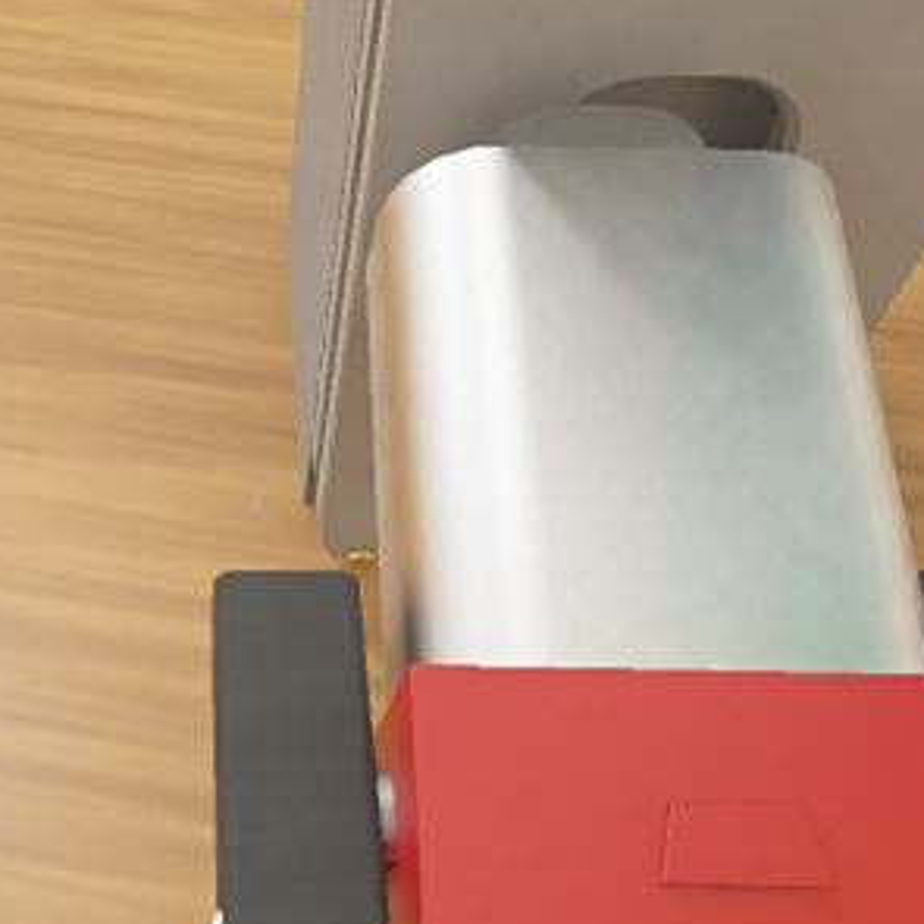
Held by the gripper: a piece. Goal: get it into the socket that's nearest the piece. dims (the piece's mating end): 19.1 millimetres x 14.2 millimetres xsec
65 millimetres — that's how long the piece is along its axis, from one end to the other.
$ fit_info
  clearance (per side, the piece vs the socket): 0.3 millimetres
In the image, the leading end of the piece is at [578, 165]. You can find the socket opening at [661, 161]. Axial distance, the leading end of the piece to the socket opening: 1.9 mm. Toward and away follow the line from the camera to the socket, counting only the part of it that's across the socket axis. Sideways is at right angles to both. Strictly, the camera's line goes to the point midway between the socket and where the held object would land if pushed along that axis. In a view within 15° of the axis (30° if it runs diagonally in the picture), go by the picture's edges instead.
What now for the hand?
Swing the piece's back end 5° right and 7° to the near side, pivoting on its tip. Move the piece 6.1 mm right and 4.3 mm to the far side. Then push it straight in.
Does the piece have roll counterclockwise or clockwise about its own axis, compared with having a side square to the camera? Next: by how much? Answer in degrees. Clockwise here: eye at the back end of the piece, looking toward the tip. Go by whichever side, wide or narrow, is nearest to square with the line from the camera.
Clockwise, 20°
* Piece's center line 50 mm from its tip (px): [655, 778]
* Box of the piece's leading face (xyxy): [464, 105, 696, 219]
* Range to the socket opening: 12.1 cm
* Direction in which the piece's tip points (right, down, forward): [0.02, -0.92, 0.39]
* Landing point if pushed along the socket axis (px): [574, 149]
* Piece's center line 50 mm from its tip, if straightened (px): [715, 736]
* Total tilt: 9°
